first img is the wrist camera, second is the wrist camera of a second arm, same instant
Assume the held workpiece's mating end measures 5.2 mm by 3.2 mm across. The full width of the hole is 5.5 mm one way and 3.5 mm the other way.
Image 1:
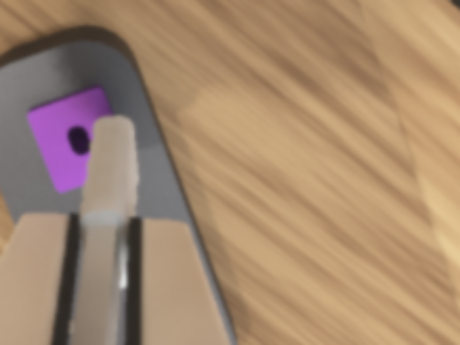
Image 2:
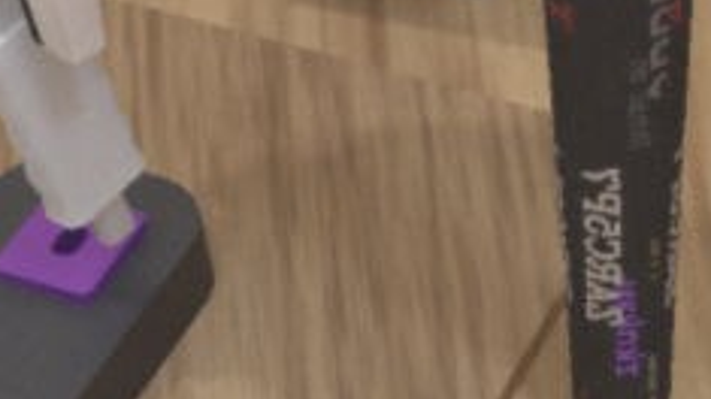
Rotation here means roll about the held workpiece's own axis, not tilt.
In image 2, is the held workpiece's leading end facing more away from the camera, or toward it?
Away

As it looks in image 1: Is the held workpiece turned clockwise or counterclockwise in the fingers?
Counterclockwise
